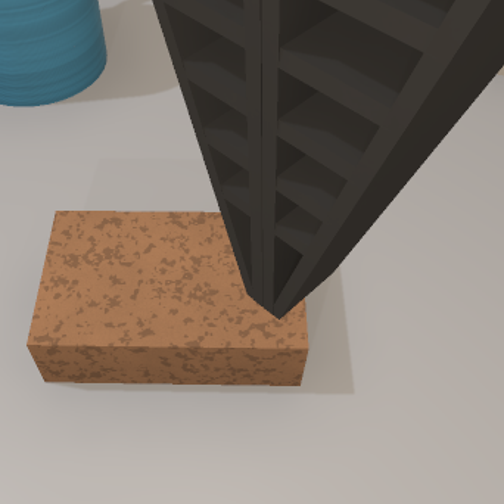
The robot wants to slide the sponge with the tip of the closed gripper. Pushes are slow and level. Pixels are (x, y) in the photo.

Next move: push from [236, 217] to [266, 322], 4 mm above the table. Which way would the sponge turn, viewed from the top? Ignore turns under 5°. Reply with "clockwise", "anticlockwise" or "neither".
clockwise
